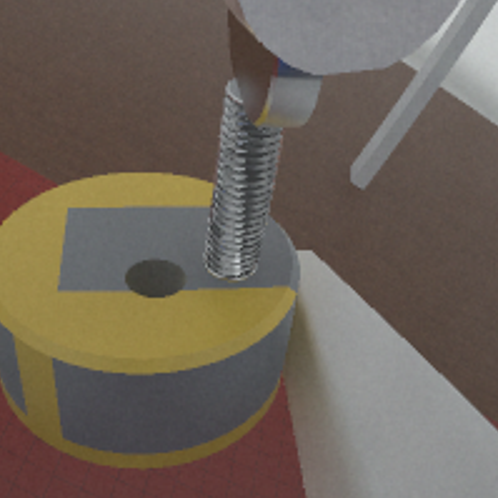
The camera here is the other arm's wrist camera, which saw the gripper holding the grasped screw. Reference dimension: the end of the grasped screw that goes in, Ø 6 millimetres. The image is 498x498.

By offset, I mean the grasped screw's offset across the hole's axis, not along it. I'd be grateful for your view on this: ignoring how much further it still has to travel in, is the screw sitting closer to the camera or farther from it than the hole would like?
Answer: farther
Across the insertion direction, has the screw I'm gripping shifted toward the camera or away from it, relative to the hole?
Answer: It has shifted away from the camera.
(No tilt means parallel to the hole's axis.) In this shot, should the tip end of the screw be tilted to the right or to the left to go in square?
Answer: It should be tilted to the right.
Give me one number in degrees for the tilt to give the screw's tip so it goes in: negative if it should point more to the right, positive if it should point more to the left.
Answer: -3°
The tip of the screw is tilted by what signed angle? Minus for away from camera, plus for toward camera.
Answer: -7°
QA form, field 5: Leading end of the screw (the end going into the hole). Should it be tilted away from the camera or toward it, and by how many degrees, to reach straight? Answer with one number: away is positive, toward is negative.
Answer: -7°
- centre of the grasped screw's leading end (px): [230, 263]
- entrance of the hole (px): [155, 277]
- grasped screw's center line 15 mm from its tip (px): [249, 148]
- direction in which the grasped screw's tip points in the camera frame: [-0.04, 0.80, 0.60]
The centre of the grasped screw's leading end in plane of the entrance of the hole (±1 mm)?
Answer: yes
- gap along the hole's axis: 0.5 mm
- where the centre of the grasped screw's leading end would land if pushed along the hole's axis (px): [229, 266]
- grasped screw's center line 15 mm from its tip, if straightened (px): [241, 138]
